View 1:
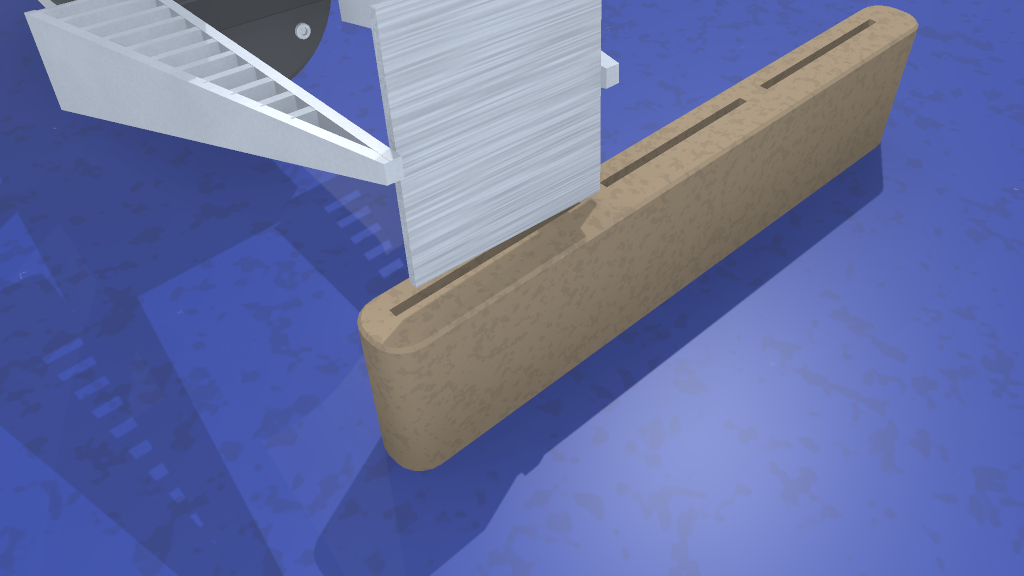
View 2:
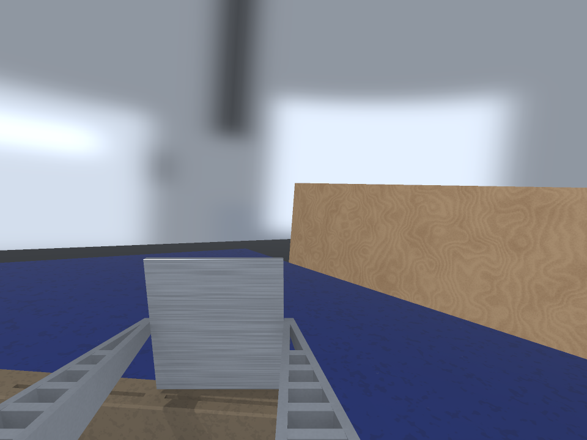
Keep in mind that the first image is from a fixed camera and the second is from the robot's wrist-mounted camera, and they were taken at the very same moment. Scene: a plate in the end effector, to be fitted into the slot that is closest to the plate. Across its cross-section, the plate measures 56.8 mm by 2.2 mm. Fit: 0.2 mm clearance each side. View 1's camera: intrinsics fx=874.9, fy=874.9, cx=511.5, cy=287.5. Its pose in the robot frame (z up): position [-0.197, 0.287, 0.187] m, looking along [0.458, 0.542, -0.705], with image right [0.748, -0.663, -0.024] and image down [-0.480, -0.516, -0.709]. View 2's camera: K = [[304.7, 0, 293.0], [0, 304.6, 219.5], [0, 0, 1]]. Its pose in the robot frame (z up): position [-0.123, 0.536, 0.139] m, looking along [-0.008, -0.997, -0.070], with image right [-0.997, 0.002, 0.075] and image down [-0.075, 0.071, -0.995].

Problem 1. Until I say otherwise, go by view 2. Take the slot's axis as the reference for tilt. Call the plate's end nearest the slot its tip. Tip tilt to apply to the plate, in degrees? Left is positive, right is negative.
+6°
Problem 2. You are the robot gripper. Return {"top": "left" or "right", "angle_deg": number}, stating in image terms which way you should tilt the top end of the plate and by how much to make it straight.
{"top": "right", "angle_deg": 6}
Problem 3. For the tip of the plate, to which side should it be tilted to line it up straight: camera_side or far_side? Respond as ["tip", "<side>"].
["tip", "camera_side"]
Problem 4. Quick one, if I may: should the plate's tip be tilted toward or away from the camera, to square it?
Toward
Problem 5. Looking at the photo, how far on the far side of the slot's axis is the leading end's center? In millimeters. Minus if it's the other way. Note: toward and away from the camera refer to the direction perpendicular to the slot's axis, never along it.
3.0
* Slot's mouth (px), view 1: (490, 253)
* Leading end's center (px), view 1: (511, 234)
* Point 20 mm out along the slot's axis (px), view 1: (487, 186)
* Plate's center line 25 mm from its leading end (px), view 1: (505, 137)
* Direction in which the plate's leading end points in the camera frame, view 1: [0.05, 0.80, 0.59]
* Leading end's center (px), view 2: (221, 387)
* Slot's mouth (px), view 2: (229, 400)
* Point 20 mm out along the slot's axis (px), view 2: (232, 357)
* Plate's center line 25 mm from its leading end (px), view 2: (218, 337)
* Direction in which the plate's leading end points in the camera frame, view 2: [0.00, 0.98, 0.20]
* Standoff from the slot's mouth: 4.4 mm
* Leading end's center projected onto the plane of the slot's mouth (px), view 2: (220, 397)
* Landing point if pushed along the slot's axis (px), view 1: (512, 248)
